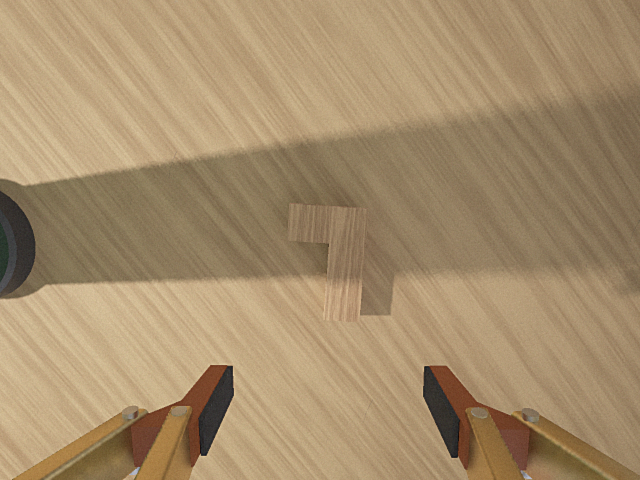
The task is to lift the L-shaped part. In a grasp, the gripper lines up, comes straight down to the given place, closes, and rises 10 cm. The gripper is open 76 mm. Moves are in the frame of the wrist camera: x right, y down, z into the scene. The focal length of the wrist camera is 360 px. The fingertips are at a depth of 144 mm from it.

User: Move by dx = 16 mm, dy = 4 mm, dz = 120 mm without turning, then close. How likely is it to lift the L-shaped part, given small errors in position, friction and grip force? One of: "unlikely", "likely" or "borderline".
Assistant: borderline
